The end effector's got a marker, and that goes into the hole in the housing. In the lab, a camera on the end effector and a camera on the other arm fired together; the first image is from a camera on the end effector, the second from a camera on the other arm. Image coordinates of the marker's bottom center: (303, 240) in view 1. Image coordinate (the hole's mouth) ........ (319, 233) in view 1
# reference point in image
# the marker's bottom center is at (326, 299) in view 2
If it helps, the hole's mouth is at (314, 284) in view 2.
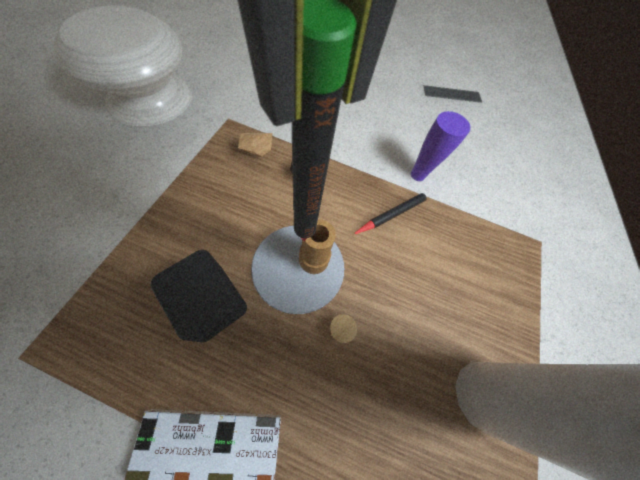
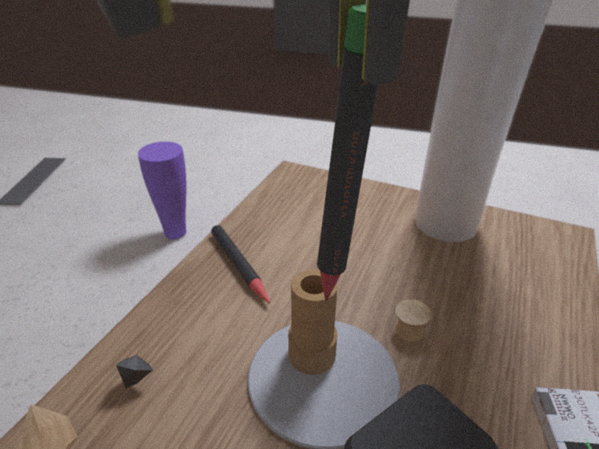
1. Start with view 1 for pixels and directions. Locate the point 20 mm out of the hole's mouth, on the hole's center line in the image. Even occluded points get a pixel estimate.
(321, 221)

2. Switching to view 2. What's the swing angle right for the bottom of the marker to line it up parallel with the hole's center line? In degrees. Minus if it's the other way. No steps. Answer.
4

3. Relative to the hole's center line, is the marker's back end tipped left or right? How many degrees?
4° right

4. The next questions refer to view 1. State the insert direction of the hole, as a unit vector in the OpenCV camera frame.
[-0.10, 0.42, 0.90]

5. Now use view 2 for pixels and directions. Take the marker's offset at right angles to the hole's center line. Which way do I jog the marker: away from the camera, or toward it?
away

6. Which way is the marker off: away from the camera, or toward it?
toward

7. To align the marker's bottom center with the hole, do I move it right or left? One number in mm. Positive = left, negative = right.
6.9

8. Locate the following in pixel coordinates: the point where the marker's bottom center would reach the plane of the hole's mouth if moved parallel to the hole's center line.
(326, 299)

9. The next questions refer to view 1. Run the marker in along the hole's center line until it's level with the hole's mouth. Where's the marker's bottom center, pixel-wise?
(303, 240)

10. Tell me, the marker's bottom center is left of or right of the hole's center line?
left

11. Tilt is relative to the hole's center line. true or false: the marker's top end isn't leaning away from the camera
true

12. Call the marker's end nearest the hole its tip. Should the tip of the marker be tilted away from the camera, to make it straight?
No
